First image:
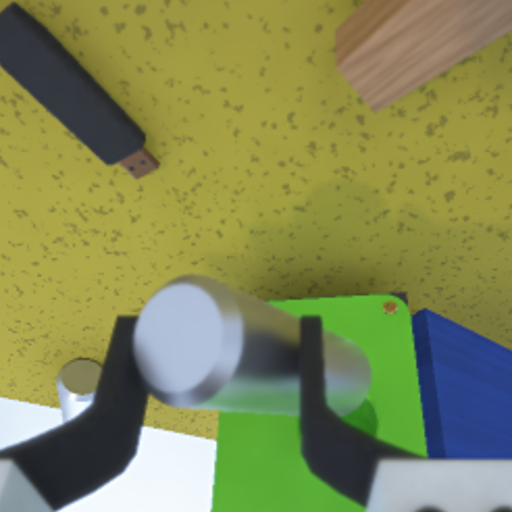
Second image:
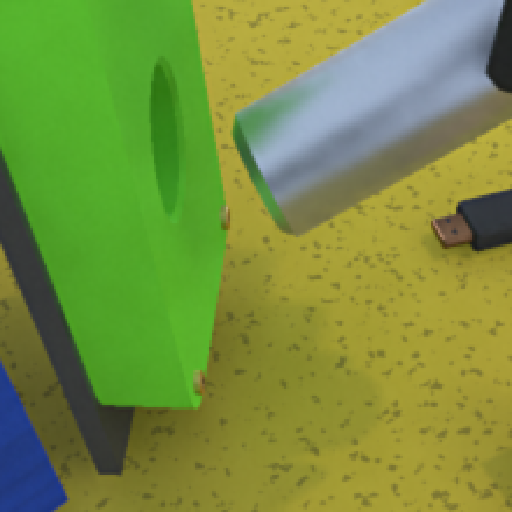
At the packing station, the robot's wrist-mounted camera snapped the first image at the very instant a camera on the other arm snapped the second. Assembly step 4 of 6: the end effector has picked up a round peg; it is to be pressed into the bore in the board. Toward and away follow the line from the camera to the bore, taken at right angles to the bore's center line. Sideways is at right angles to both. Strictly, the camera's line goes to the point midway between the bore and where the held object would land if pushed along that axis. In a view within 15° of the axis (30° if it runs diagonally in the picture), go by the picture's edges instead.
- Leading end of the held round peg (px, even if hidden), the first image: [335, 377]
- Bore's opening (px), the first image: [337, 421]
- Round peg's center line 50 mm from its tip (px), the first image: [223, 349]
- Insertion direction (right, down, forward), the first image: [0.12, 0.50, 0.86]
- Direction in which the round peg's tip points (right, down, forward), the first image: [0.44, 0.13, 0.89]
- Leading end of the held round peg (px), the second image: [257, 183]
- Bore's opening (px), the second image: [169, 142]
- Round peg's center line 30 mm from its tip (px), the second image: [425, 87]
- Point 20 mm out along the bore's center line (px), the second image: [298, 149]
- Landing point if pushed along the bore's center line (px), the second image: [176, 179]
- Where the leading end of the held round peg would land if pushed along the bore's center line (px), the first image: [337, 400]
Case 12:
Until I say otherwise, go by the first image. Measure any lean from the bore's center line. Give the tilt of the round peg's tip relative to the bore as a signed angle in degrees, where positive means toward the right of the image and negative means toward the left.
+21°
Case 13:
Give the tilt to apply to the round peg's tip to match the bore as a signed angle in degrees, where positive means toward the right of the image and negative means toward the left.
-21°
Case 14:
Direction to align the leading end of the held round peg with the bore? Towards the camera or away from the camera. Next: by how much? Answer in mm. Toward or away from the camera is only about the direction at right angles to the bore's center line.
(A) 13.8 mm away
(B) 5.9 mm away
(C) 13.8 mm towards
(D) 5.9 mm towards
D
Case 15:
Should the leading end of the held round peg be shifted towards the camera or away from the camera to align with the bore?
Towards
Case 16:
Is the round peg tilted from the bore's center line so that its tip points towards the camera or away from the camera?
Away
